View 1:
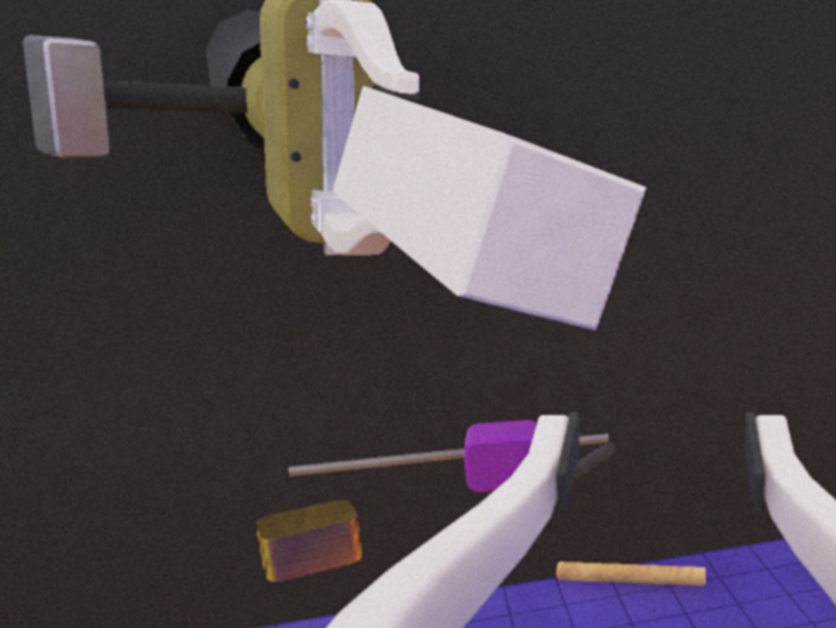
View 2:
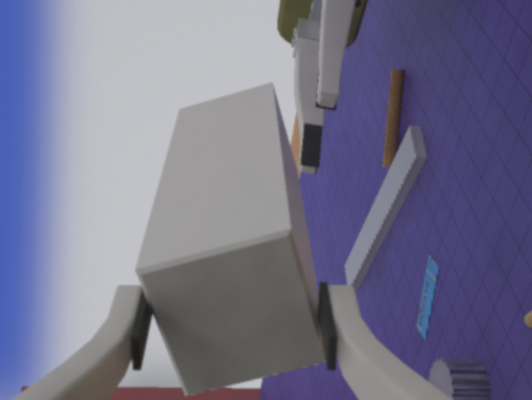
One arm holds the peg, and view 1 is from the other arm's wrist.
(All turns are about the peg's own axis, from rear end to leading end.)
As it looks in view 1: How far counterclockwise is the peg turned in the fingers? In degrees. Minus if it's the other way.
-16
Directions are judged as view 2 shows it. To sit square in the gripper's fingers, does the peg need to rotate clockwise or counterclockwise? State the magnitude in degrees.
clockwise, 16°
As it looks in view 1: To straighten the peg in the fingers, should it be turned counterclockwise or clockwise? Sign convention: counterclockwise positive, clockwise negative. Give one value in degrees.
16
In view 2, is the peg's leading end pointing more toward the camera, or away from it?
away
